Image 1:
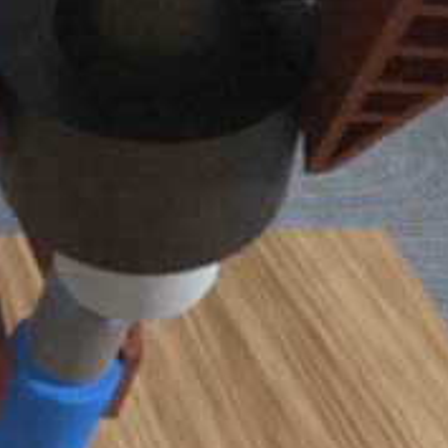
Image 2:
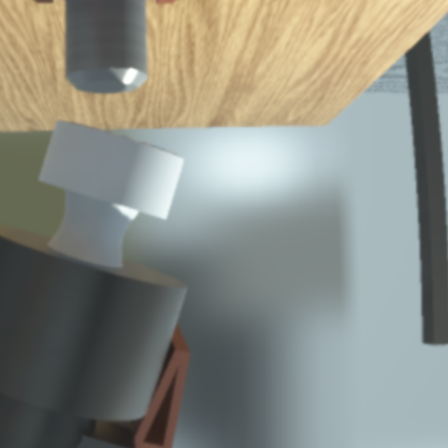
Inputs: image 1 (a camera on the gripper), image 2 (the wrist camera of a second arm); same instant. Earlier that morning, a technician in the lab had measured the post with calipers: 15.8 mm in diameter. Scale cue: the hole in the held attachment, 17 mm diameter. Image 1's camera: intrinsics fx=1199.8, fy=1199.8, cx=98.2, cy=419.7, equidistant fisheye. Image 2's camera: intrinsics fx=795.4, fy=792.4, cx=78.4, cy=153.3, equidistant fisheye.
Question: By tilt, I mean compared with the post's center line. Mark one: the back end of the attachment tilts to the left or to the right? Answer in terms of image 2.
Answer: left
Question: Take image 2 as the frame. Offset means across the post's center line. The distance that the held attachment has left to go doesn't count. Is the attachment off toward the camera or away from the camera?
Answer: away from the camera
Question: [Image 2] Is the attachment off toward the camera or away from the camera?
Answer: away from the camera
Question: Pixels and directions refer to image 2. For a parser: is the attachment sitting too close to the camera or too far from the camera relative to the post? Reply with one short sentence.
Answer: It is too far from the camera.
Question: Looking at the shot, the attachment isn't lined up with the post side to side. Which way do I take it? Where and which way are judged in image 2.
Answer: Left
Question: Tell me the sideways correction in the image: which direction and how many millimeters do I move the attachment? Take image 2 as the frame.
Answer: Left, 2.5 mm
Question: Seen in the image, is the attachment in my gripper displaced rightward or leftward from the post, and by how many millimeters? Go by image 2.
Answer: Rightward, 2.5 mm
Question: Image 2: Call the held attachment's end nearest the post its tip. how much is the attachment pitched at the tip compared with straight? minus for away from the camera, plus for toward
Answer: +3.7°
